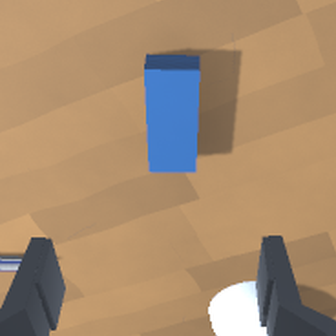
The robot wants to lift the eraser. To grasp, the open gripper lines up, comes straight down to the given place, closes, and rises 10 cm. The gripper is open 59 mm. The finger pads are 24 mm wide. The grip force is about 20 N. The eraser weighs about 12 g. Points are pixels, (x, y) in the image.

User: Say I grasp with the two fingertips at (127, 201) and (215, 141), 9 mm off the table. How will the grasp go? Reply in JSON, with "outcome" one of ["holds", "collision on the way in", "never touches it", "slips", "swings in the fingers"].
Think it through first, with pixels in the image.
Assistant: Way in: clear.
The fingers overlap it by 3 mm from their tips.
They meet a corner or a slope.
That's too steep for friction to hold.
Answer: {"outcome": "slips"}
